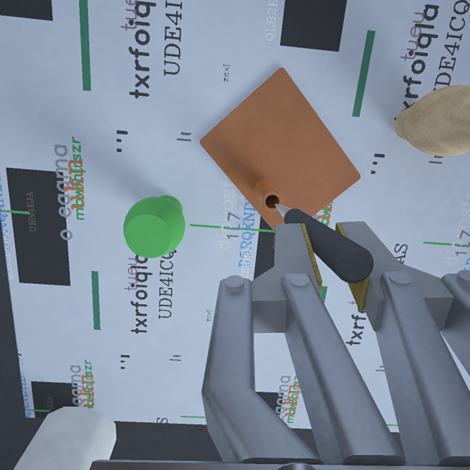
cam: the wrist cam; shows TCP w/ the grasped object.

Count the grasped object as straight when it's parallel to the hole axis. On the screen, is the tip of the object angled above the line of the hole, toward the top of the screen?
No
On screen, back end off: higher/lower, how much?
Higher, 5°
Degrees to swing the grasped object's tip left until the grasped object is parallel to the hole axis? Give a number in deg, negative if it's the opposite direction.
0
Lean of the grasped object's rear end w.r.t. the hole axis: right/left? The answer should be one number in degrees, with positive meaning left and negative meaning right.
0
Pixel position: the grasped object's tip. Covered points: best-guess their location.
(276, 204)
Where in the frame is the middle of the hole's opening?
(272, 201)
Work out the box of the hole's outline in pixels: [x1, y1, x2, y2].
[265, 194, 279, 208]
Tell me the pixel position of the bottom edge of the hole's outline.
(272, 208)
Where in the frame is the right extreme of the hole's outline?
(279, 201)
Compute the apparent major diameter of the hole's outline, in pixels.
14
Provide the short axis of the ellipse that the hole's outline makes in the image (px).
14
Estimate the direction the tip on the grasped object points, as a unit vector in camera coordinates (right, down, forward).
[-0.03, -0.21, 0.98]
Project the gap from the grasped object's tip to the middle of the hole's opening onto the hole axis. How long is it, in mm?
Hard to tell from nearly end-on: roughly 0 to 17 mm. A side view would settle it.
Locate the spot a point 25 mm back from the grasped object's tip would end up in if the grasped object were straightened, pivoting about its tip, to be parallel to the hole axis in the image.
(283, 214)
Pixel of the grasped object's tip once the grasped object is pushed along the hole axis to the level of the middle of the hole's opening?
(273, 201)
